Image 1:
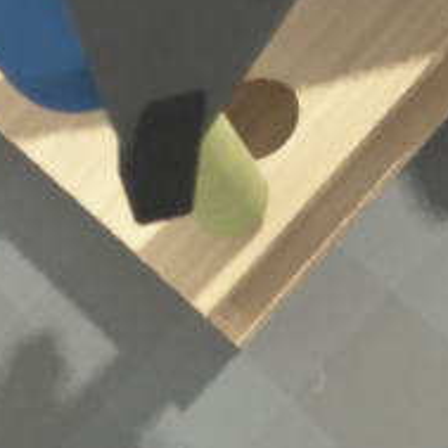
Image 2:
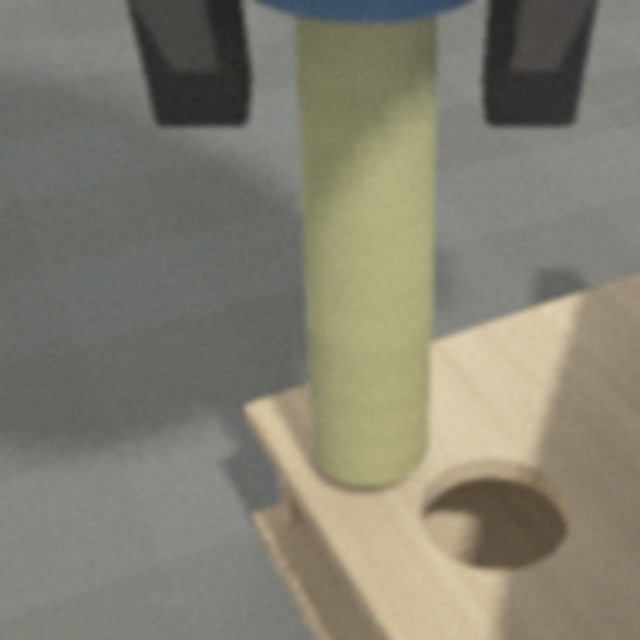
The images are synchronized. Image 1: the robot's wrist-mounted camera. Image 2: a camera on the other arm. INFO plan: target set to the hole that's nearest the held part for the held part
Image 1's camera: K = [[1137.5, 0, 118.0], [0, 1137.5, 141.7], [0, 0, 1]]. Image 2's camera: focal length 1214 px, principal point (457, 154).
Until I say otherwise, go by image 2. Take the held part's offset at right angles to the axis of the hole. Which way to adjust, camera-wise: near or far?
Near.
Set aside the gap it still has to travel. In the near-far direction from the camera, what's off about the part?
It's too far from the camera.
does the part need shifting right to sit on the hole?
yes
